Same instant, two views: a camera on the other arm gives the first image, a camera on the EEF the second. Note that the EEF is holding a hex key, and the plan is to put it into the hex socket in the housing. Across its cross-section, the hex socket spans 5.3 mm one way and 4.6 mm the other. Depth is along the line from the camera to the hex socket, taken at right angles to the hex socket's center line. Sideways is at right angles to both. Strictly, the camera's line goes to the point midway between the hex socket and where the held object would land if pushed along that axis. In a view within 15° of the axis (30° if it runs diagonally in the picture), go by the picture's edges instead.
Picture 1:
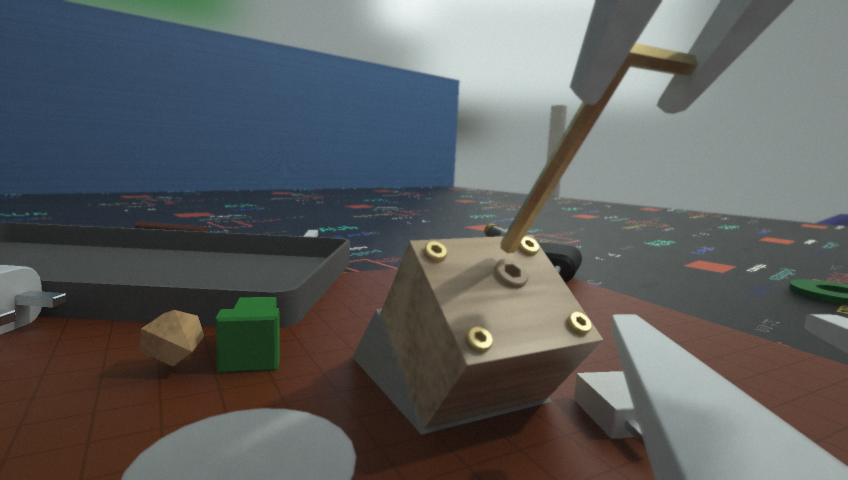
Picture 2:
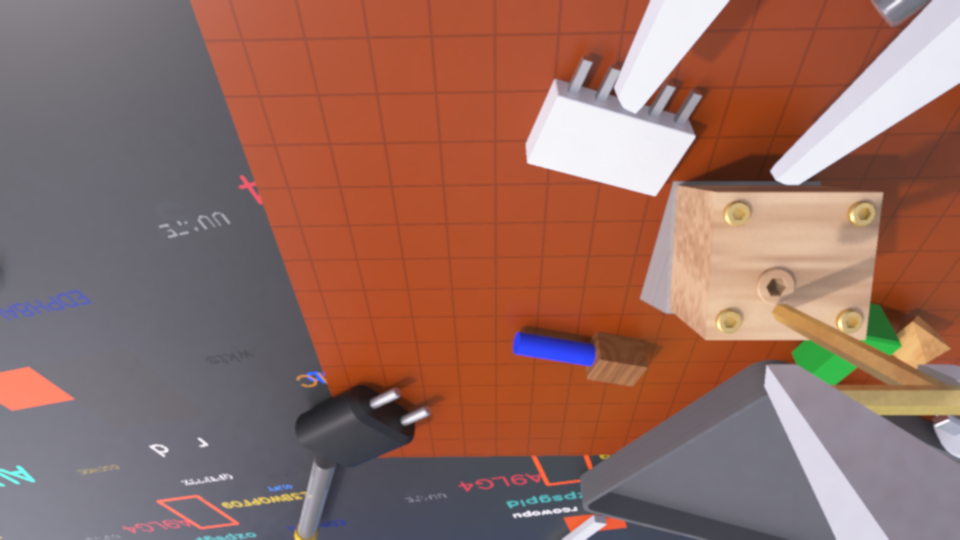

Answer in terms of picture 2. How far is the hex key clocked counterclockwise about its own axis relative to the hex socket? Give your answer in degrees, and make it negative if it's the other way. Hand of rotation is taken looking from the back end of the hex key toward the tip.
0

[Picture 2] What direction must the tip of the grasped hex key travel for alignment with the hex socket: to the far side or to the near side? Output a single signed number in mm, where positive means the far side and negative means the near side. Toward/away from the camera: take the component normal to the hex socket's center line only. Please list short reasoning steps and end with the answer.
Picture 2: tip at (780, 311), hex socket at (776, 287)
Picture 1: tip at (507, 248), hex socket at (512, 270)
Let g be the gap along the axis, d the offset away from picture 2's camera, and s the offset downward in picture 2
s ≈ 5.3 mm
In picture 2 it looks 3.7 mm out along the axis: 0.47 g + 0.88 d - 0.03 s = 3.7
In picture 1 it looks 4.5 mm out along the axis: 0.78 g - 0.26 d + 0.57 s = 4.5
Solving: g = 2.9 mm, d = 2.9 mm
Answer: -2.9

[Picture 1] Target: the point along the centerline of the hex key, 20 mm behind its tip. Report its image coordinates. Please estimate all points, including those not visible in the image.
(538, 195)

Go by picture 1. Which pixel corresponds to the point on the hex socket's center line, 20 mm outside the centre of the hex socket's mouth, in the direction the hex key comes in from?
(545, 219)

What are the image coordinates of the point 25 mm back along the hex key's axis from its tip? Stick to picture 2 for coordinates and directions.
(833, 340)

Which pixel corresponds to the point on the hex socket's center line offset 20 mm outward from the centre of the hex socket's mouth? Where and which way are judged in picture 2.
(816, 305)

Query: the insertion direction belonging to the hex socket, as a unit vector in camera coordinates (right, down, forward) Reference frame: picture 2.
[0.00, -0.19, 0.98]

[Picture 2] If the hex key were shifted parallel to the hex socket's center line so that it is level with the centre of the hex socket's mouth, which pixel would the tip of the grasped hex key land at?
(775, 309)

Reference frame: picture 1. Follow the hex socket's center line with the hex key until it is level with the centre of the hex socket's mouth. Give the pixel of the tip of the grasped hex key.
(502, 255)
